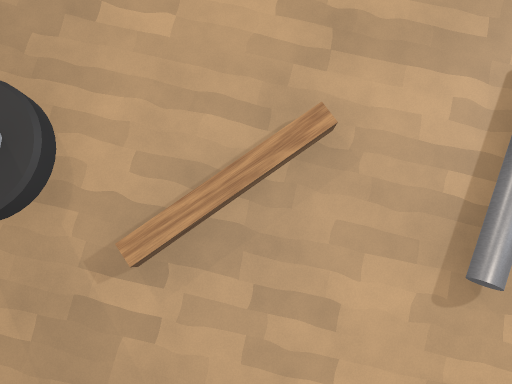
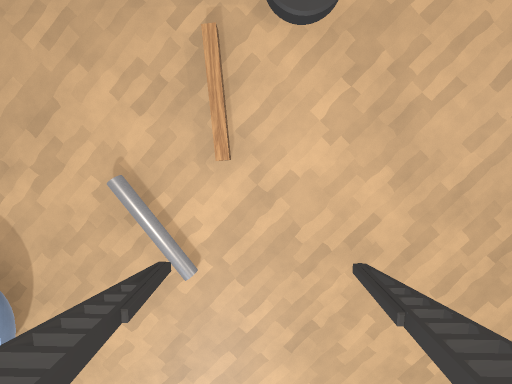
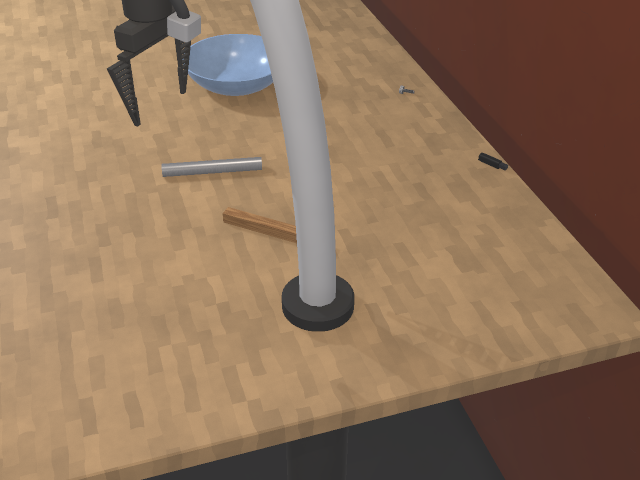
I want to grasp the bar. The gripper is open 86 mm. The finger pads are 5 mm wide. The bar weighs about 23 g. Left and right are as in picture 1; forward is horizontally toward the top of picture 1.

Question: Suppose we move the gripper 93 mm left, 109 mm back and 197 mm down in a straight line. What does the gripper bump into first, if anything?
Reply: The table
